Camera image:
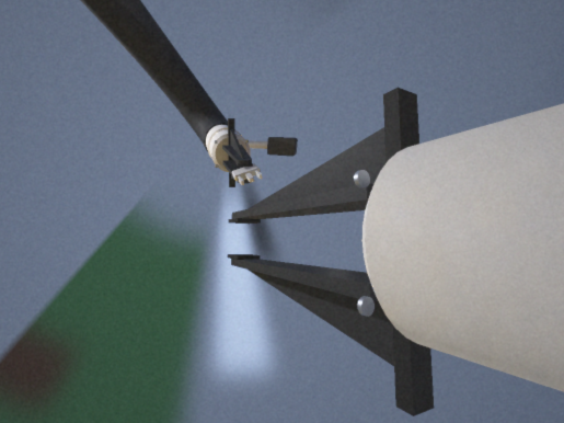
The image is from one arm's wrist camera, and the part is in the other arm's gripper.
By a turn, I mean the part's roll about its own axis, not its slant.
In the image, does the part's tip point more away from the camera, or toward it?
Toward

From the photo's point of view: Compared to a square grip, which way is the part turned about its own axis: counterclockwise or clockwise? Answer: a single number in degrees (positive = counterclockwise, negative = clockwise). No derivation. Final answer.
16.6
